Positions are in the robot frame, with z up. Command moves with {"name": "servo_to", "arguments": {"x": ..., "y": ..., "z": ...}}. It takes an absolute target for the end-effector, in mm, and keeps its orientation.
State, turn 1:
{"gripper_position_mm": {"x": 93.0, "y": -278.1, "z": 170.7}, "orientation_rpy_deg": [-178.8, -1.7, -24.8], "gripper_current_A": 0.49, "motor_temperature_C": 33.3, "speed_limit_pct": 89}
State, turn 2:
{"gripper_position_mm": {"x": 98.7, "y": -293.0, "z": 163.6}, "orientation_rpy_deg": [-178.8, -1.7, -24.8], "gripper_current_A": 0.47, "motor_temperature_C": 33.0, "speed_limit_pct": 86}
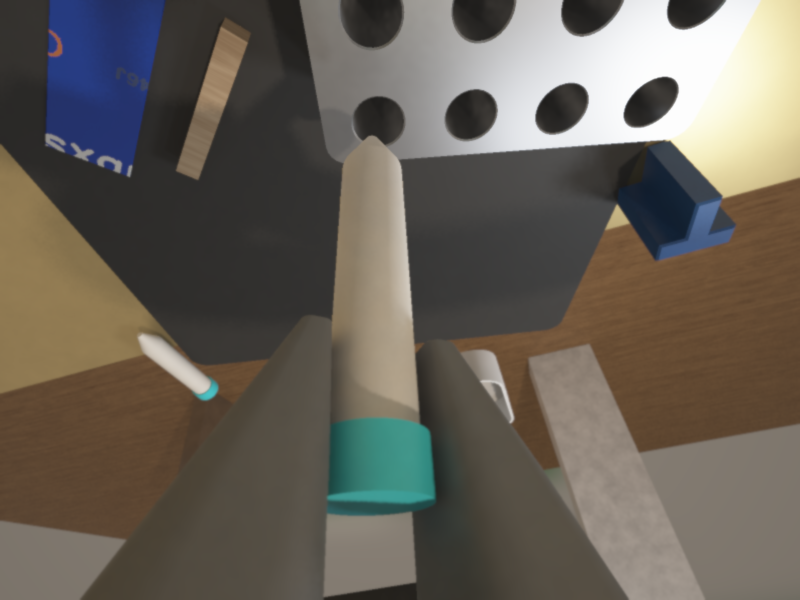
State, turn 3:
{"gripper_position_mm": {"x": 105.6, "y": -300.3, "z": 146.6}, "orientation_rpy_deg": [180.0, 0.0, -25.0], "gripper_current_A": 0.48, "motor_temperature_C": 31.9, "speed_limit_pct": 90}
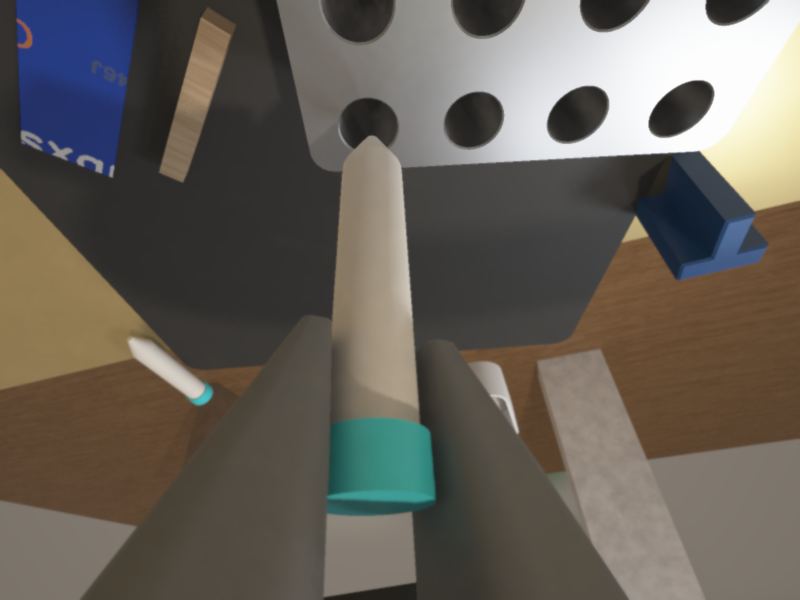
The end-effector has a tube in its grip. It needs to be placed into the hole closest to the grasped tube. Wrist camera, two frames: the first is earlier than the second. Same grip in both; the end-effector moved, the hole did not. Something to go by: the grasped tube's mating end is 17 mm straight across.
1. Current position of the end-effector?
{"x": 105.6, "y": -300.3, "z": 146.6}

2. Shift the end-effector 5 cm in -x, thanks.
{"name": "servo_to", "arguments": {"x": 55.6, "y": -300.3, "z": 146.6}}

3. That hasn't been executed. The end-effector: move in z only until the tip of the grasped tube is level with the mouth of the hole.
{"name": "servo_to", "arguments": {"x": 105.6, "y": -300.3, "z": 138.0}}
